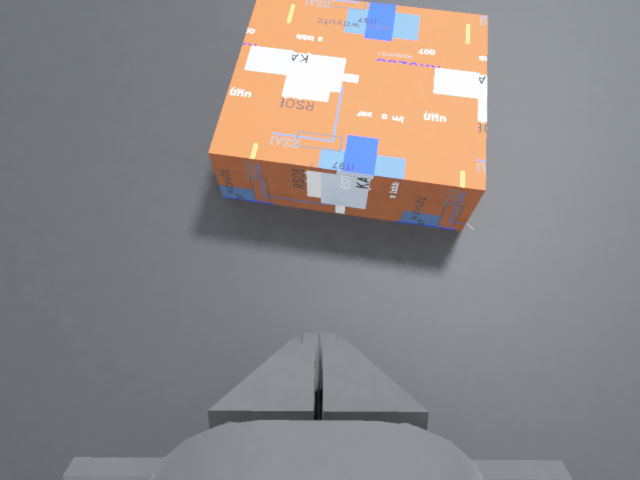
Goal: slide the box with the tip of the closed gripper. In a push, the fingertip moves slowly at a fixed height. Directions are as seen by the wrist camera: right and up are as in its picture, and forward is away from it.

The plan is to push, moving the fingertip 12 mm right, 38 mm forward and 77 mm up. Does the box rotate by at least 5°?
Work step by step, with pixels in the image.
The push goes from (318, 359) to (348, 136).
In the image, it goes mostly up.
The center of mass is at (356, 105). Projected to the push's height, it's at (355, 116).
The push's line passes through the center of mass.
Pushing up, through the center of mass, slides it with almost no turn.
Answer: No.
